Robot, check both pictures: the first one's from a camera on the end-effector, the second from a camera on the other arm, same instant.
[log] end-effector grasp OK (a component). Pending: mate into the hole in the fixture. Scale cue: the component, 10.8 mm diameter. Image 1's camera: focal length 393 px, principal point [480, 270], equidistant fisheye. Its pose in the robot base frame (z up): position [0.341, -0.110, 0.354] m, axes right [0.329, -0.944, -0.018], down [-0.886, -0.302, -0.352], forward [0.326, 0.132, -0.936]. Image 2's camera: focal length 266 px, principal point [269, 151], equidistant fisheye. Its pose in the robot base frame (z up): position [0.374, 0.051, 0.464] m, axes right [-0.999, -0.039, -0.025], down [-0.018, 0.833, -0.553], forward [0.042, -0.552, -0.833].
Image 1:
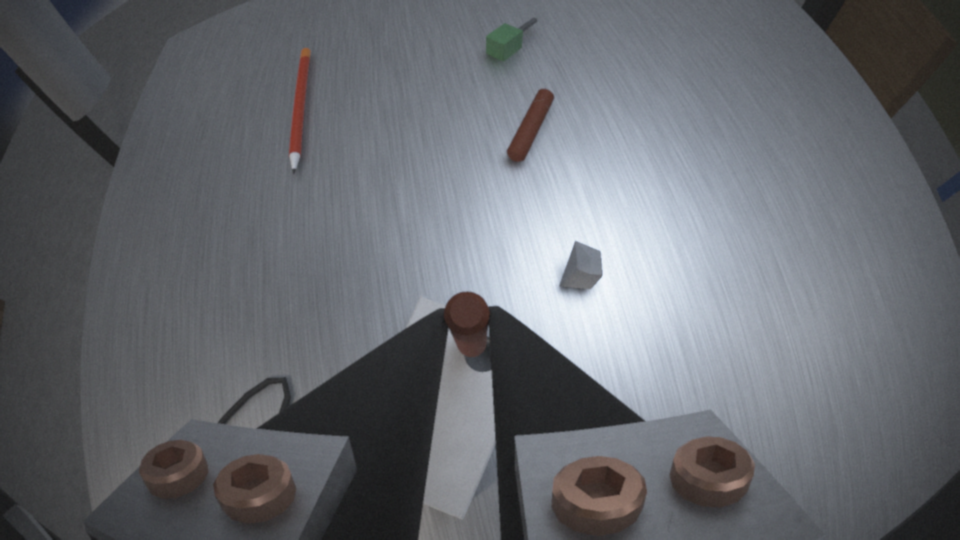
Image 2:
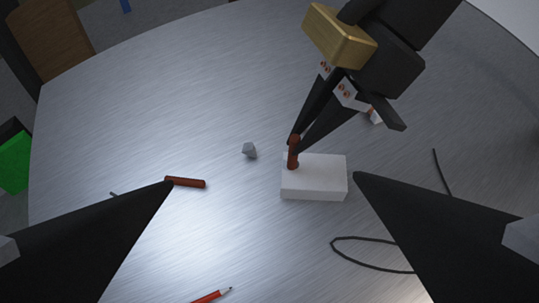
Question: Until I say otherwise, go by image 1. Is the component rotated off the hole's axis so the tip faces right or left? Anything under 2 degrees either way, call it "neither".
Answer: neither
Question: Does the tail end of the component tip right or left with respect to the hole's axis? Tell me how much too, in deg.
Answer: right, 1 degree
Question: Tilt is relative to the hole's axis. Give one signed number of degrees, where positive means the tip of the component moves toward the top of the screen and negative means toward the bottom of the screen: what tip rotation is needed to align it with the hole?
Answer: -2
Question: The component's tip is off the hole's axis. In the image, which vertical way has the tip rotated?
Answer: Up
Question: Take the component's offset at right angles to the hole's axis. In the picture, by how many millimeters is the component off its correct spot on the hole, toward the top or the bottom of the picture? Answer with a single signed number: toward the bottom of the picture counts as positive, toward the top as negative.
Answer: -4 mm
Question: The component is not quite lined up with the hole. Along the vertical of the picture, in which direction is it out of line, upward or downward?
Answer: Upward
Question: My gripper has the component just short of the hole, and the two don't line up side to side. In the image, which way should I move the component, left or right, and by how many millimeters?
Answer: Right, 4 mm
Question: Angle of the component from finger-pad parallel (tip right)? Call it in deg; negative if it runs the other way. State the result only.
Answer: -1
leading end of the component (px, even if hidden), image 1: [471, 342]
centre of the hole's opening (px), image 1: [482, 353]
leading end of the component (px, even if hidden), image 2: [291, 167]
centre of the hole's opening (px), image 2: [293, 164]
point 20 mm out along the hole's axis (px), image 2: [294, 154]
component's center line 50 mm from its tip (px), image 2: [295, 139]
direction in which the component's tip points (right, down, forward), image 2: [0.00, 0.57, 0.82]
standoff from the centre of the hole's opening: 2 mm
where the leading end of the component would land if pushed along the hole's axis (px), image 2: [291, 167]
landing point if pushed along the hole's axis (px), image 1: [471, 343]
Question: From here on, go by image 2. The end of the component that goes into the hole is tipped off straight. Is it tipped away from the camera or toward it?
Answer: toward
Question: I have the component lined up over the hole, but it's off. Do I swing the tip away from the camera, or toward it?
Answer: Away from the camera.
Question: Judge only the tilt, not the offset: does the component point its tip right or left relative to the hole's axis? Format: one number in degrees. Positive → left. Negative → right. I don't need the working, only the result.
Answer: 1
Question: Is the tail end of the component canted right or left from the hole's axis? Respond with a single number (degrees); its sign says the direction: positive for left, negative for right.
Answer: -1
